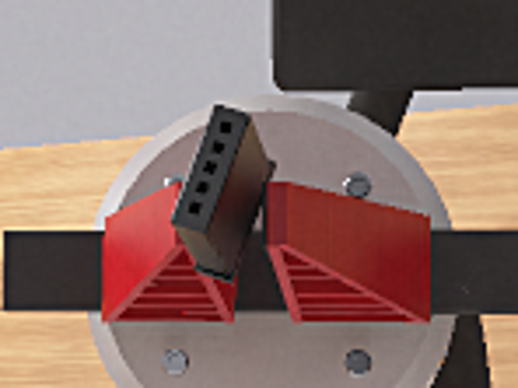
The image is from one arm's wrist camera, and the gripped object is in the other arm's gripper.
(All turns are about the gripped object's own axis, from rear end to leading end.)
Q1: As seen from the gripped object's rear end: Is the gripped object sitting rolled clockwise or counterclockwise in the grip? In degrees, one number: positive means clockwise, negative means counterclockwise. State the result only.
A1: -19
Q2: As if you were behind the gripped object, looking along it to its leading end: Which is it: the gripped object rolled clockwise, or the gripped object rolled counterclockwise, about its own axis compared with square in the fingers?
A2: counterclockwise
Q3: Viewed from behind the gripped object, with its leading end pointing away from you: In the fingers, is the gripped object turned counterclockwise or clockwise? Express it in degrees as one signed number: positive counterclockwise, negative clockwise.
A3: 19
